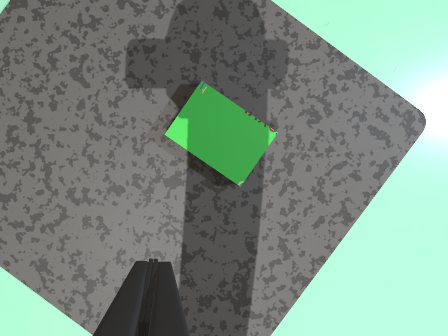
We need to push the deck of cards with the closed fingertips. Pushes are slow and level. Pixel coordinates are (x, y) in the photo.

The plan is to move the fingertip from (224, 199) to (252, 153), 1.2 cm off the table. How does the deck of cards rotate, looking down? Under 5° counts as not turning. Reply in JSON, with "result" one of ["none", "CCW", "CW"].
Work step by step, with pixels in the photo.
In the photo, it goes mostly up.
The center of mass is at (220, 133).
The push's line passes right of the center of mass.
Pushing up, right of the center of mass, turns it counterclockwise.
Answer: {"result": "CCW"}
